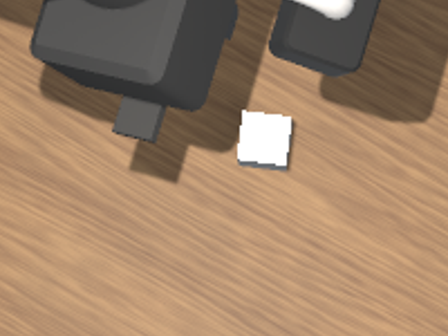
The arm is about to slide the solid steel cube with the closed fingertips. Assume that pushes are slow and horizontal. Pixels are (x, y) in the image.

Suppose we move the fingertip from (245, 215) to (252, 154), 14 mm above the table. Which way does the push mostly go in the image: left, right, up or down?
up

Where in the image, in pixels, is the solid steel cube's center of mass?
(265, 141)

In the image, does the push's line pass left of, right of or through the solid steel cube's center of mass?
Left of it

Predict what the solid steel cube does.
It slides, and turns clockwise by about 20° (seen from above).
